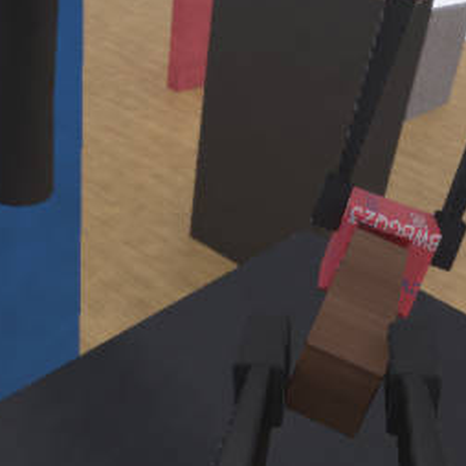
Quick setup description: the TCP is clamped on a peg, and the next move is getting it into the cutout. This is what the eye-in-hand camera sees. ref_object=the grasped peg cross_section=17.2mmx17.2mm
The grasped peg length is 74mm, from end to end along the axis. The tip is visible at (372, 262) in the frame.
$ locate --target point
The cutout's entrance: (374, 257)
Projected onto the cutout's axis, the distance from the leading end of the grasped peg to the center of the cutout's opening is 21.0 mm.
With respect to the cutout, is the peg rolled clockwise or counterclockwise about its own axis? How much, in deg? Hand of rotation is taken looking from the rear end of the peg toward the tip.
1.8 deg clockwise
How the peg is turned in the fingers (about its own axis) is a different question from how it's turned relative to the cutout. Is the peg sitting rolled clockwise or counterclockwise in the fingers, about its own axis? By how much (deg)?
18.9 deg clockwise
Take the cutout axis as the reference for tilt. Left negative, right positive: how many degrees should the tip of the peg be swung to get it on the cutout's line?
-8.0°
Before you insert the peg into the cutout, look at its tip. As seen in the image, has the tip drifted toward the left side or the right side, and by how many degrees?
The right side, 8.0 degrees
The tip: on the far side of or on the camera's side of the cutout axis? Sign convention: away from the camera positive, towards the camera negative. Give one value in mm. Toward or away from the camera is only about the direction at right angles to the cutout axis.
-6.4
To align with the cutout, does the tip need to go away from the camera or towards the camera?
away
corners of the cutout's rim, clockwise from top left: (358, 224), (409, 242), (390, 290), (339, 272)
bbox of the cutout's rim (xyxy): [339, 224, 409, 290]
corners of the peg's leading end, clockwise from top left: (357, 229), (406, 250), (386, 294), (338, 273)
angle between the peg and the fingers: 11.5 deg
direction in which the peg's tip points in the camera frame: [0.20, -0.27, 0.94]
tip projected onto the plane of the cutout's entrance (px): (370, 240)
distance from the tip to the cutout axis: 6.4 mm
